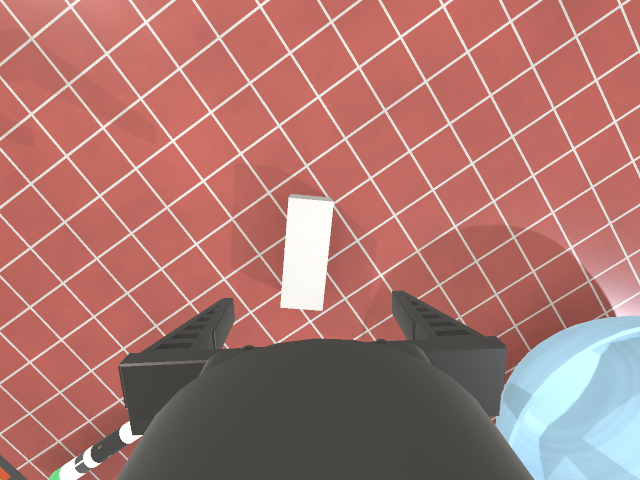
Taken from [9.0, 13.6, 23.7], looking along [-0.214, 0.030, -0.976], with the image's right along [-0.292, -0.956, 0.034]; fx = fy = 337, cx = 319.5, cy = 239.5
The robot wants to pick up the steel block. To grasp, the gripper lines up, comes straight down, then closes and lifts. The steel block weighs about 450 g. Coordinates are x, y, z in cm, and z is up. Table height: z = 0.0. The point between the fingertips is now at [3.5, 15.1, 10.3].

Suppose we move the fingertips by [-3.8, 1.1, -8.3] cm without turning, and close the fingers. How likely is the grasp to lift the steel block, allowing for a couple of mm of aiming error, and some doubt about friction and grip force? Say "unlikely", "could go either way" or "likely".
unlikely

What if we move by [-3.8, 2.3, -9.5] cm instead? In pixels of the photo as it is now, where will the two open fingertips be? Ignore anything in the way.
[250, 310] and [342, 306]

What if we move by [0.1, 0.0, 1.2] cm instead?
[226, 319] and [398, 311]

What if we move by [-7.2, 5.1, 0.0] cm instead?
[183, 475] and [325, 467]

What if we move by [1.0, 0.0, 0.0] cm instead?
[226, 288] and [386, 281]
